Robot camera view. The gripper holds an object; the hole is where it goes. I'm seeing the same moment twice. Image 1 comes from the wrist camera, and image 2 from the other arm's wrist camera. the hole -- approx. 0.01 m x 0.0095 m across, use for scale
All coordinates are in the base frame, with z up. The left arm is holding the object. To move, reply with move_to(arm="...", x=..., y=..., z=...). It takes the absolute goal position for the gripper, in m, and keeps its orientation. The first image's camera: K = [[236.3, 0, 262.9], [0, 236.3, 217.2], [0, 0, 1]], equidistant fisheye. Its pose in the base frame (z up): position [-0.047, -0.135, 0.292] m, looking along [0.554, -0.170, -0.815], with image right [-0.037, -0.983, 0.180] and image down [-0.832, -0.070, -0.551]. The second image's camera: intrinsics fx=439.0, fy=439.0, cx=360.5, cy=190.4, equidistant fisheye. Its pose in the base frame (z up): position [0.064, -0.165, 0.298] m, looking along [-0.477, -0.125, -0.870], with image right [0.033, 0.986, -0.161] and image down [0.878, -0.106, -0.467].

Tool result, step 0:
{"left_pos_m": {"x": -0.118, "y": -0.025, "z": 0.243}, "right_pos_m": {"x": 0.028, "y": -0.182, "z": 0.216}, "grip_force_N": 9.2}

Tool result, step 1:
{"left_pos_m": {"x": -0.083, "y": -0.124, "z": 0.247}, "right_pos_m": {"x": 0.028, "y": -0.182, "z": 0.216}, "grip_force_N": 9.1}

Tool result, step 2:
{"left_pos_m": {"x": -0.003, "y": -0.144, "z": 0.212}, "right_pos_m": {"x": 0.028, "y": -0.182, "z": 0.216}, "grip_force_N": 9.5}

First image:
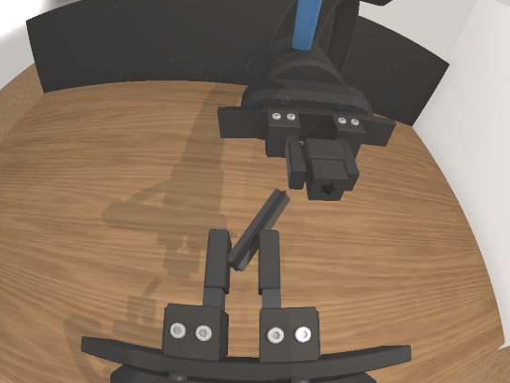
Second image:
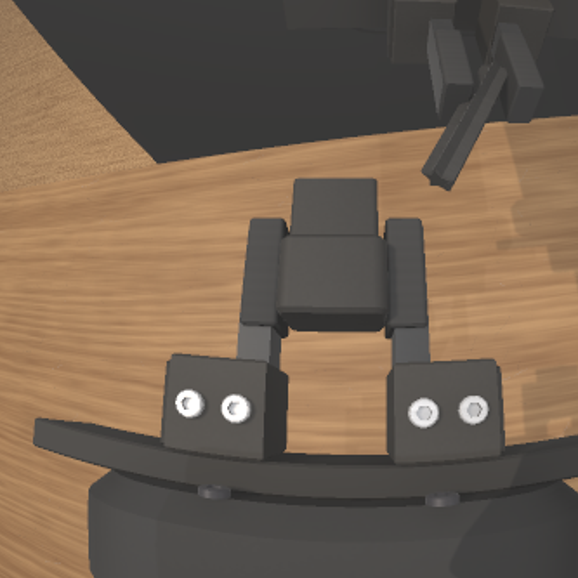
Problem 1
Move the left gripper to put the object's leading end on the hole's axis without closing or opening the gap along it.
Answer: move_to(arm="left", x=-0.004, y=-0.165, z=0.215)
